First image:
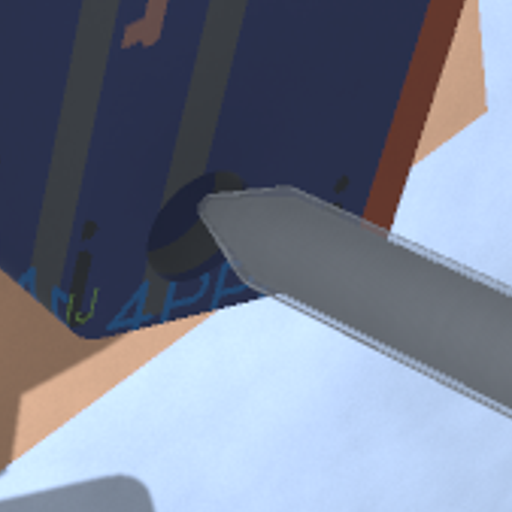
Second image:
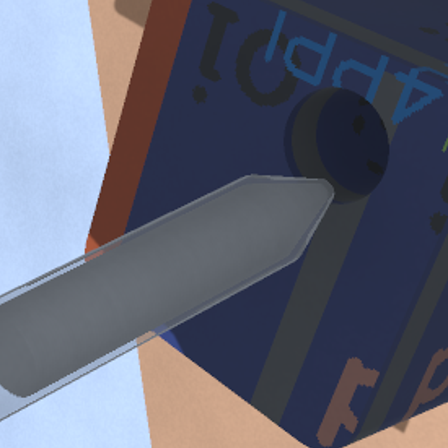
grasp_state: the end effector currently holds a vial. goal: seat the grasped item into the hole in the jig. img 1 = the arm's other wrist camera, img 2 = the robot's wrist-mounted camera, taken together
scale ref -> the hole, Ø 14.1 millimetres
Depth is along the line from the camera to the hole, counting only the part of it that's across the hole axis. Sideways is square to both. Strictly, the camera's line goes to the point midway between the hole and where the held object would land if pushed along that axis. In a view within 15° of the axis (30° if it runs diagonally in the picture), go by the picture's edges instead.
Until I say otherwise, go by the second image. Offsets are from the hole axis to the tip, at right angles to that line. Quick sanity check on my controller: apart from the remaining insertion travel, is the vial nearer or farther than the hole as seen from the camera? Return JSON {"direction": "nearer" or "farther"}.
{"direction": "farther"}
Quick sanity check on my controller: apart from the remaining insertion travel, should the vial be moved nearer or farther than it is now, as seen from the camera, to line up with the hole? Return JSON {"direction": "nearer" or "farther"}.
{"direction": "nearer"}
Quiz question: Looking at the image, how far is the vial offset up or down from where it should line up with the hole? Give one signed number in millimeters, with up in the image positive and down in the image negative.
-4.8 mm
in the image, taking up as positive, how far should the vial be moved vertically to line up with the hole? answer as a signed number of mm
+4.8 mm
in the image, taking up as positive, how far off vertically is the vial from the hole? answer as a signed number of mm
-4.8 mm
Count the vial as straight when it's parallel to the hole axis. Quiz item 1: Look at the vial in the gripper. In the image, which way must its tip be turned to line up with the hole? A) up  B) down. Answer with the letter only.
B
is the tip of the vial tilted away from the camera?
no
